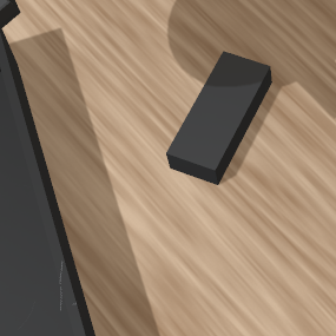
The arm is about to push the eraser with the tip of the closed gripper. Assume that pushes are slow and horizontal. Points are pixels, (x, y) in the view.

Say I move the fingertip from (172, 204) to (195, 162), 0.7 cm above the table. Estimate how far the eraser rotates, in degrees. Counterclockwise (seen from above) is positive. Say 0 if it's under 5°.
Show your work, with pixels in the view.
In the view, it goes mostly up.
The center of mass is at (220, 116).
The push's line passes through the center of mass.
Pushing up, through the center of mass, slides it with almost no turn.
Answer: 0
